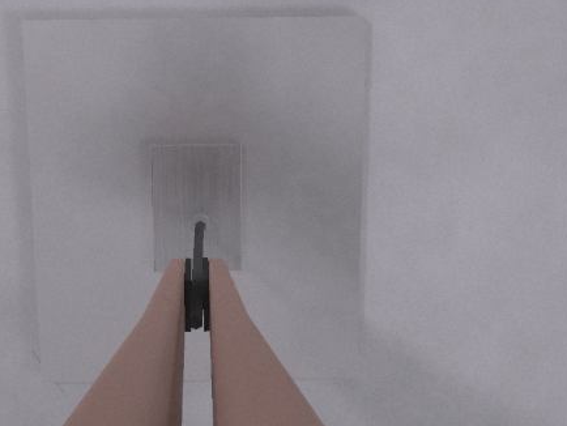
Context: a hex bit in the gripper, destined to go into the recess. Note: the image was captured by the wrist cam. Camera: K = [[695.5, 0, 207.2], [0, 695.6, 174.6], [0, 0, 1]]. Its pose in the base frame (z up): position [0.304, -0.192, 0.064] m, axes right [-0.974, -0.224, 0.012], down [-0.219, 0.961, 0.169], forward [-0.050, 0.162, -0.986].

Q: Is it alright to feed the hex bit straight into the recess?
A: Not yet. Move the hex bit 0.6 mm up in the image. Then push it straight in.
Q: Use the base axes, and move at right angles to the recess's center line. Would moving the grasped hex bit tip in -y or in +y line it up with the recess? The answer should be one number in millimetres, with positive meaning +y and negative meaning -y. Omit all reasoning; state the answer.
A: -0.7
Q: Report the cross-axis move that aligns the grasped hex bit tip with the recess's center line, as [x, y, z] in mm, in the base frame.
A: [-0.2, -0.7, 0.0]
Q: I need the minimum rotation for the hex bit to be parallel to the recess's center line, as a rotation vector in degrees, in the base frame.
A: [0, 0, 0]
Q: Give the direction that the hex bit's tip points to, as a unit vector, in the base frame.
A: [-0.01, 0.00, -1.00]
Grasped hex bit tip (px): (199, 229)
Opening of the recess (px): (200, 226)
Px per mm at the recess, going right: 3.3
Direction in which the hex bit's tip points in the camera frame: [0.00, -0.17, 0.99]
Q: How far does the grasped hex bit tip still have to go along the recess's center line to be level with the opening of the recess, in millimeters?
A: Unclear from nearly end-on: roughly 0 to 11 mm. A look from the side would settle it.
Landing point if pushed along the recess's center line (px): (199, 228)
